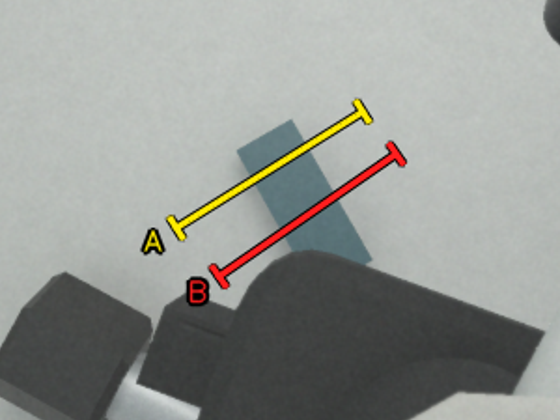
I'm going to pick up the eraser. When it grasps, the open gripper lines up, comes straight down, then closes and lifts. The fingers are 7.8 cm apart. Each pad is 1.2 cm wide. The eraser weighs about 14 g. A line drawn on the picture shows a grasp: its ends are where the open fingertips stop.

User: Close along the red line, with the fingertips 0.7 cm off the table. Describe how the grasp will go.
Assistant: It's held firmly, and lifts cleanly.
